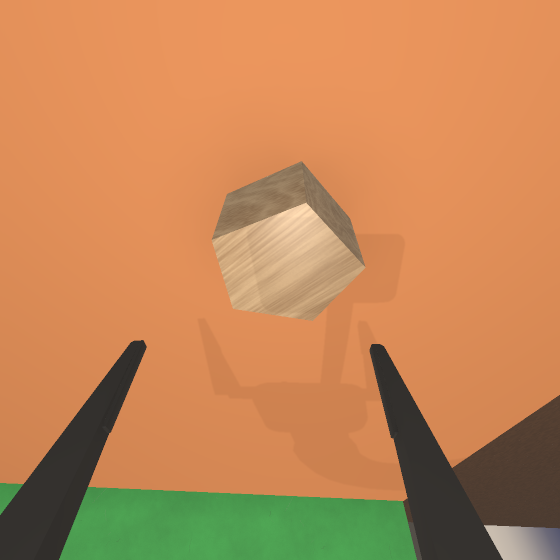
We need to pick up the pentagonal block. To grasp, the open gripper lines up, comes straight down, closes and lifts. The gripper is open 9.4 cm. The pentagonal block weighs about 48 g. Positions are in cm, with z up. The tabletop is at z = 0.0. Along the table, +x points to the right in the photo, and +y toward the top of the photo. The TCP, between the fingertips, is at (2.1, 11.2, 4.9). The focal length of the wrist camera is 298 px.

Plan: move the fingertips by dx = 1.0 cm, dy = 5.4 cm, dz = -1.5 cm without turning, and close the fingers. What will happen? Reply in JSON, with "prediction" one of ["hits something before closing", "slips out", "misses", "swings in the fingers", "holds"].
{"prediction": "slips out"}
